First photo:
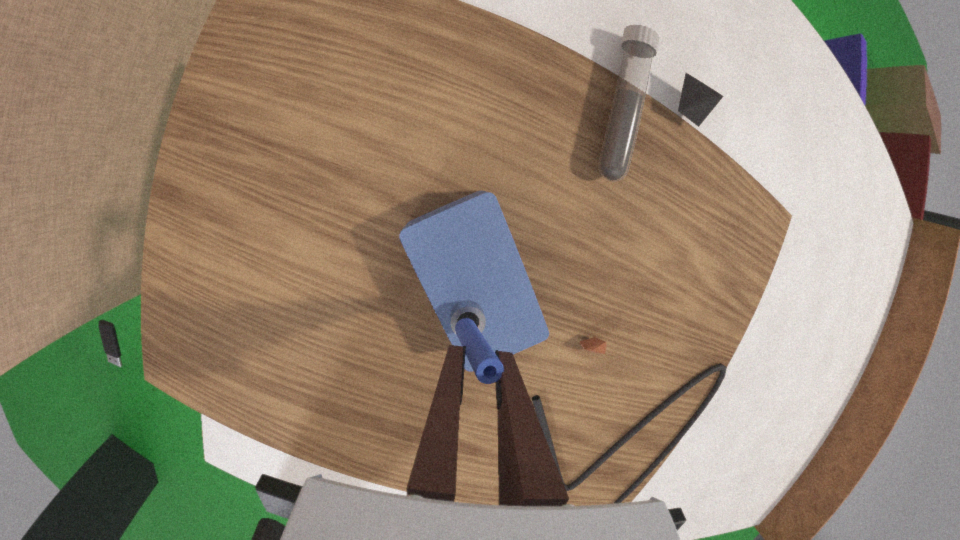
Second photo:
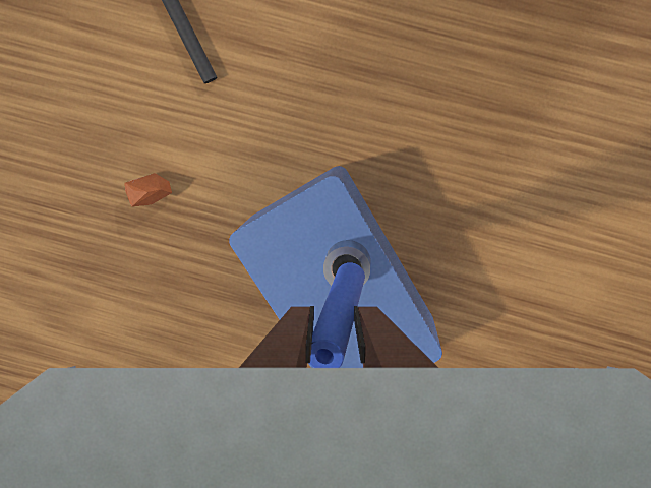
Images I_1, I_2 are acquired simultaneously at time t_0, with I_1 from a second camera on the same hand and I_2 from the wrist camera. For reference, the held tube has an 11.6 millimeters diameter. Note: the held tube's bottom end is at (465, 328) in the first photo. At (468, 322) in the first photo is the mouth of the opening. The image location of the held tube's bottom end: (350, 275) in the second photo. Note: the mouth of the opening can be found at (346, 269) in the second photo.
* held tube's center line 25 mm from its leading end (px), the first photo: (474, 344)
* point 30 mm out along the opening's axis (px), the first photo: (472, 346)
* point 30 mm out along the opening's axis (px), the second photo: (342, 296)
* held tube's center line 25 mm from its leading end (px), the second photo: (340, 306)
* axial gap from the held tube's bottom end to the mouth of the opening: 8 mm
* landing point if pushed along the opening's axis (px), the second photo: (351, 269)
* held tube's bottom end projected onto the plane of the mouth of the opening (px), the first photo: (464, 322)
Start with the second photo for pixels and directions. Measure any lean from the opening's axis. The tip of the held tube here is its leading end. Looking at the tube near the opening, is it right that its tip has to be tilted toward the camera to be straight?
No
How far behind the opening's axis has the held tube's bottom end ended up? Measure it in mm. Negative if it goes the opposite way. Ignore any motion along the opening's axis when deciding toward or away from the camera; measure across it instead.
0
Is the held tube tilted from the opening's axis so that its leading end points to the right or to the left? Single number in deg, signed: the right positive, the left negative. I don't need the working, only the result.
4
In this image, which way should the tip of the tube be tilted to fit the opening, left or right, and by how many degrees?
Left, 4 degrees
